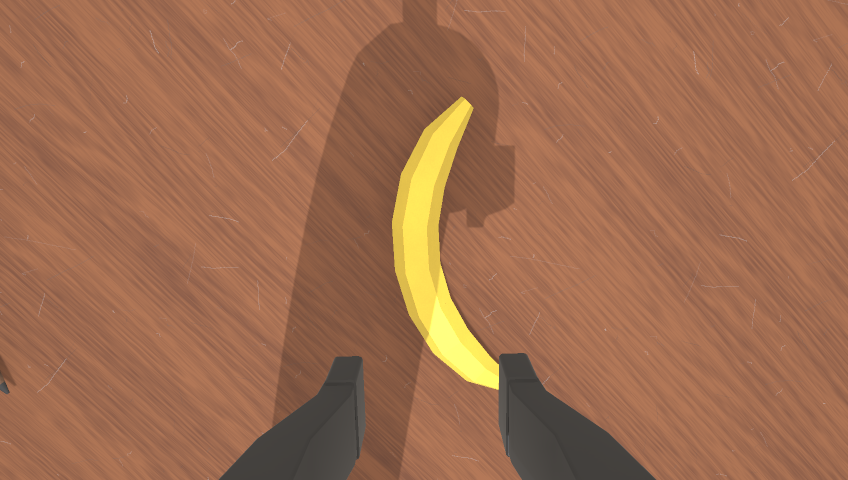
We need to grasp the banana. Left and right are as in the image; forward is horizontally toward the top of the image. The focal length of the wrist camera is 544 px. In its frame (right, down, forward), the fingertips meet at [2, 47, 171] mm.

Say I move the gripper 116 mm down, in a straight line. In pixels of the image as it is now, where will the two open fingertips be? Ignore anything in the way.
[389, 288] and [469, 287]

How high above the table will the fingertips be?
56 mm

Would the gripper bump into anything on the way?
No.

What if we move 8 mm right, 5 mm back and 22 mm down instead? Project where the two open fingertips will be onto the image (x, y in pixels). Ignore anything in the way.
[393, 376] and [512, 374]

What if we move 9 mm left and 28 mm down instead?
[349, 356] and [464, 354]
